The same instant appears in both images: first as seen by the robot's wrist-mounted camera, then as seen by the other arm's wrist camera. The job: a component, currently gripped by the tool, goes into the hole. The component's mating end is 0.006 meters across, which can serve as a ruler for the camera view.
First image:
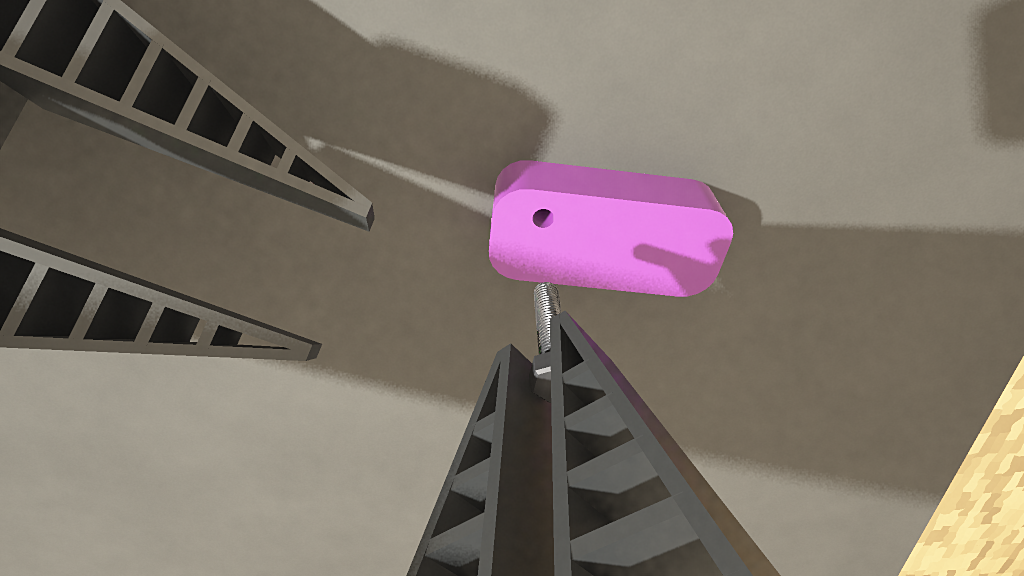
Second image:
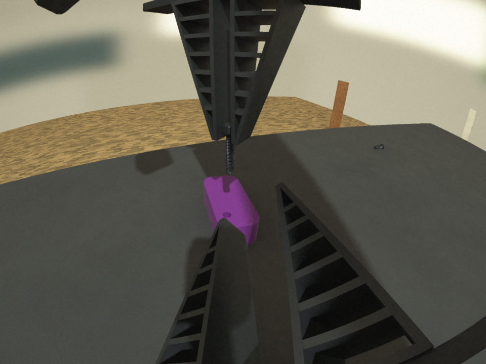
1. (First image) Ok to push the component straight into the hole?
Yes. It's lined up and straight, so slide it straight in.
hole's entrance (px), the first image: x=543, y=218
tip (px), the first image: x=546, y=291
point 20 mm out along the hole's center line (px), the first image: x=545, y=256
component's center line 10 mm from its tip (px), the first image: x=548, y=317
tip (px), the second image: x=229, y=171
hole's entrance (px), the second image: x=227, y=214
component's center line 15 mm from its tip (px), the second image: x=230, y=149
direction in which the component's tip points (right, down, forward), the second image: [-0.05, 0.87, 0.49]
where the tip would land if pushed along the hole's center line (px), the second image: x=226, y=215
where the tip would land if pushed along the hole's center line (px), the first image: x=541, y=217
